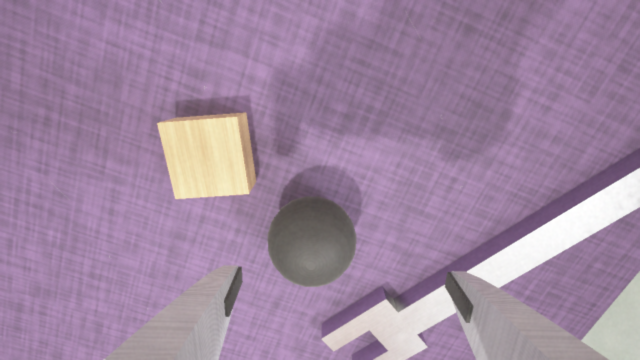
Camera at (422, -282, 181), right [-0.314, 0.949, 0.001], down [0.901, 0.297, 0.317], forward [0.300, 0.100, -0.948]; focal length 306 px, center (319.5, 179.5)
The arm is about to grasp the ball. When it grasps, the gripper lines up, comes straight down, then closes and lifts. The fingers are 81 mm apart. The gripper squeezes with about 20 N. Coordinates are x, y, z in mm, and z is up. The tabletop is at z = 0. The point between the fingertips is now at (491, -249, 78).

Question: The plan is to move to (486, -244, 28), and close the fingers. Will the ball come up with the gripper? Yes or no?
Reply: No

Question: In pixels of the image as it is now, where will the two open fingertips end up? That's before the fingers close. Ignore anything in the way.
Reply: (276, 214) and (424, 218)
